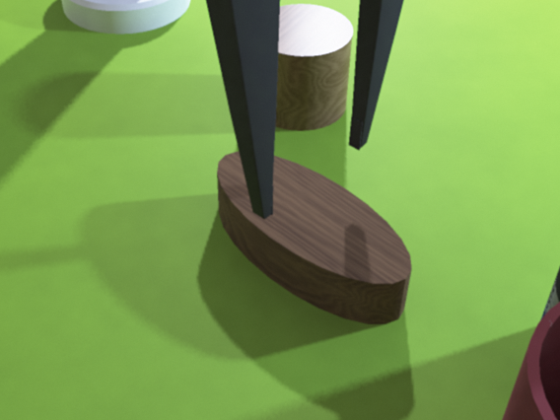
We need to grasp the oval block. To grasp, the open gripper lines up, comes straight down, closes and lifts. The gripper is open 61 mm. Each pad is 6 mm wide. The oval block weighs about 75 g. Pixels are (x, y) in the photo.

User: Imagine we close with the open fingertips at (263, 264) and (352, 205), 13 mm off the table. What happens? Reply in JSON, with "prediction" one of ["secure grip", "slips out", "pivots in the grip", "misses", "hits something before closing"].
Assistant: {"prediction": "secure grip"}
